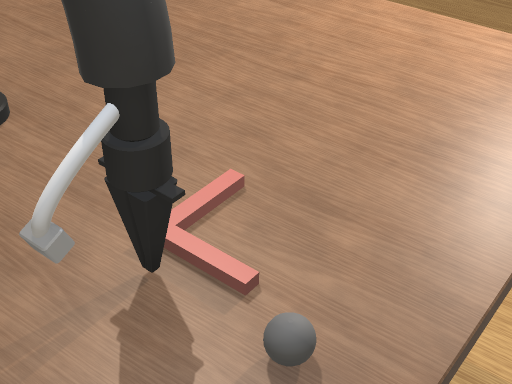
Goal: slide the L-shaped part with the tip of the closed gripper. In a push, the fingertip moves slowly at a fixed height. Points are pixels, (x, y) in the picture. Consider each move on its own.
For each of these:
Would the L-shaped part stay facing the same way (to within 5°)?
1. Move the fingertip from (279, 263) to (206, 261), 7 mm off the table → No
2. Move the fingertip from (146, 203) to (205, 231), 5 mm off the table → Yes
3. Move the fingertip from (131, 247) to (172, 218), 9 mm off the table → No
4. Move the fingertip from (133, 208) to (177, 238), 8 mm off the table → No
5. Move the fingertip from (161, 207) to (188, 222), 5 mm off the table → Yes
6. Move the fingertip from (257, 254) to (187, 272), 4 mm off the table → No
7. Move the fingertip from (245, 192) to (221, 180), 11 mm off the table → No
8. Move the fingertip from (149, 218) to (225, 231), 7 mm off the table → Yes
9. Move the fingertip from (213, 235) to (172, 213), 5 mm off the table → Yes
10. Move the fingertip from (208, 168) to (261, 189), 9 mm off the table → No
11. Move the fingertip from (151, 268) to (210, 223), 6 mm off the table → Yes
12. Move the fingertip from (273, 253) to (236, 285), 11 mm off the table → No
